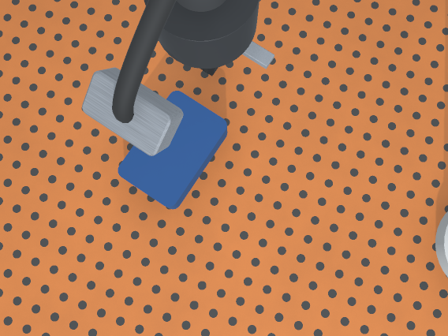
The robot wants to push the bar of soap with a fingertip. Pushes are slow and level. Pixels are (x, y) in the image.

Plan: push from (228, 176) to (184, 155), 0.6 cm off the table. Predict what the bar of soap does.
It slides along with almost no turn.
